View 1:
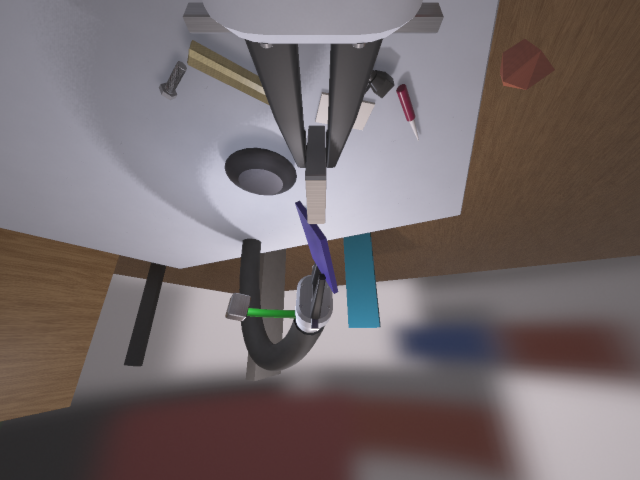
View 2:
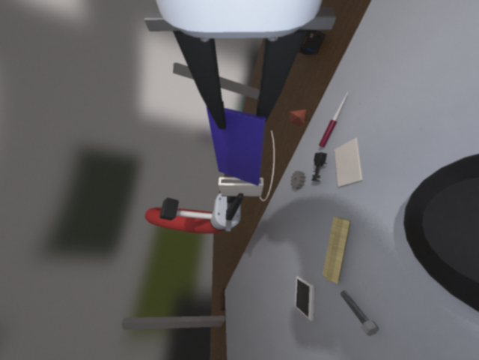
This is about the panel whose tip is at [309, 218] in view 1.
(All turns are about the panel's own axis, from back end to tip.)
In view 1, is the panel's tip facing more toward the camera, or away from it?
toward

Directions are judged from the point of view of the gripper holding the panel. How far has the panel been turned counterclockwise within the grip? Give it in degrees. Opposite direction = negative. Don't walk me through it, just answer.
-26
